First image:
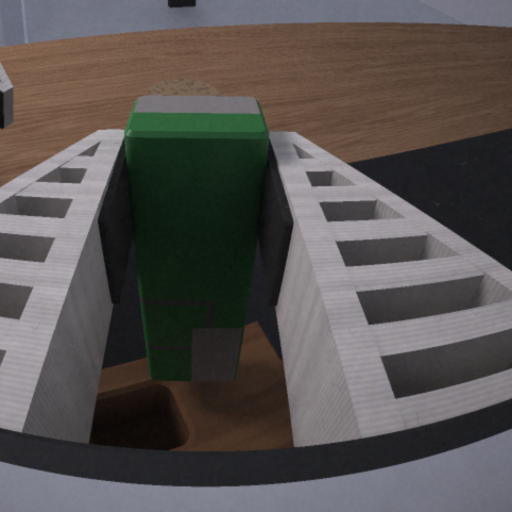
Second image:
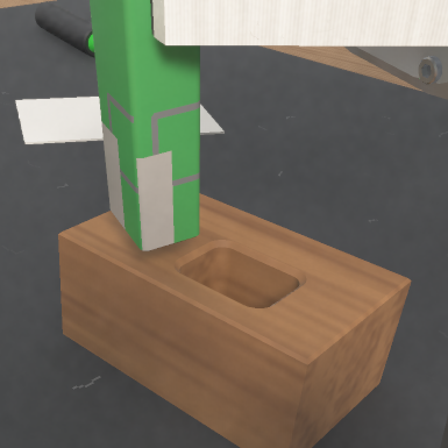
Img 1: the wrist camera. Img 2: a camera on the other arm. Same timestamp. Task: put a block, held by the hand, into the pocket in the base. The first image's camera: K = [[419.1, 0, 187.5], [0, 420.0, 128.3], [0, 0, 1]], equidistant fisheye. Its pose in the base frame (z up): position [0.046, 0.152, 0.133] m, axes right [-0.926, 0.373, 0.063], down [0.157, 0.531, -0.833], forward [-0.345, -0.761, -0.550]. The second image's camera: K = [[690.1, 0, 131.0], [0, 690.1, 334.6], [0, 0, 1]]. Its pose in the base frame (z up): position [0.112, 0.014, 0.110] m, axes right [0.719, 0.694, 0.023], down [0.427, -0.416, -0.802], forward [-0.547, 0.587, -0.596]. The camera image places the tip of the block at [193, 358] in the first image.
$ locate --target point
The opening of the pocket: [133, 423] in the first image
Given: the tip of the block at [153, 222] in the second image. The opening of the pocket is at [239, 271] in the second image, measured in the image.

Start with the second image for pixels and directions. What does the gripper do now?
Swing the block's top 4° to the right and 7° further from the camera, pivoting on its tip. Twist it 24° anticlockwise, as seen from its top. Move the block 19.3 mm to the right and 3.8 mm nearer to the camera. Then slide it straight in.
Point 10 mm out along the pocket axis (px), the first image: [131, 411]
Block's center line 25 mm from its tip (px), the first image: [194, 289]
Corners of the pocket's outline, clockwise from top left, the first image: [75, 403], [167, 379], [194, 440], [96, 469]
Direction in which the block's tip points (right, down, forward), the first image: [0.00, 0.90, 0.44]
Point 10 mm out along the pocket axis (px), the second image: [245, 230]
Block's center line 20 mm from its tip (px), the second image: [149, 137]
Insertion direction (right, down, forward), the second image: [-0.02, 0.80, 0.60]
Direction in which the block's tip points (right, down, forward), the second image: [0.07, 0.73, 0.68]
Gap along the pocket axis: 8.2 mm
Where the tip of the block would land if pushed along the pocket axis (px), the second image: [152, 255]
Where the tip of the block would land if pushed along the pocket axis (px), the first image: [190, 371]

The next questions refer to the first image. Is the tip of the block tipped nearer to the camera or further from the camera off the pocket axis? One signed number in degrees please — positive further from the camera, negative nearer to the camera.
-7

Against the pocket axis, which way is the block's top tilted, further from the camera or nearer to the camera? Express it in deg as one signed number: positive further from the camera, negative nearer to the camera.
7
